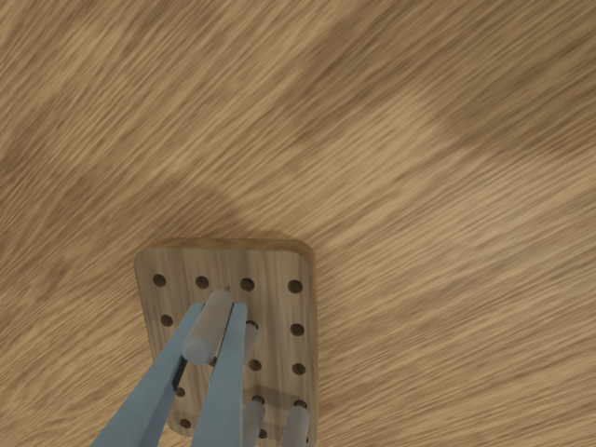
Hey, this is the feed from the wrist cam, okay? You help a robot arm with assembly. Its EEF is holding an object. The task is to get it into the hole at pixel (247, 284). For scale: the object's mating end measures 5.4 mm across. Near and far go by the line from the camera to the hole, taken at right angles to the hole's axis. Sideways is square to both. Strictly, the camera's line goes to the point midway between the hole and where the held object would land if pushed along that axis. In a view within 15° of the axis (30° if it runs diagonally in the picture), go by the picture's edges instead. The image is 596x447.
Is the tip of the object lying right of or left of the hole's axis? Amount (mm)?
Left, 7.2 mm
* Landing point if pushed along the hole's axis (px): (231, 283)
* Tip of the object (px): (229, 286)
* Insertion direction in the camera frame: [0.16, -0.27, 0.95]
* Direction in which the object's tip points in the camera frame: [0.00, -0.27, 0.96]

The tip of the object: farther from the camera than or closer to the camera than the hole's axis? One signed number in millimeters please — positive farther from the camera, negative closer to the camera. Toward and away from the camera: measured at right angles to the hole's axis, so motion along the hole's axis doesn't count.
+5.5

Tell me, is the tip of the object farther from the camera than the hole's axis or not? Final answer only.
Yes

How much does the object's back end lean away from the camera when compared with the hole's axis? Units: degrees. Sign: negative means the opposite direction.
-6
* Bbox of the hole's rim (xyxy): [240, 277, 254, 291]
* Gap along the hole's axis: 2.7 mm
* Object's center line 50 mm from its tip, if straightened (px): (175, 352)
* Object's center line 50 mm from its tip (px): (197, 352)

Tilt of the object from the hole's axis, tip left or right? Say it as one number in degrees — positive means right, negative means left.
-7
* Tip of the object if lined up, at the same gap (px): (245, 287)
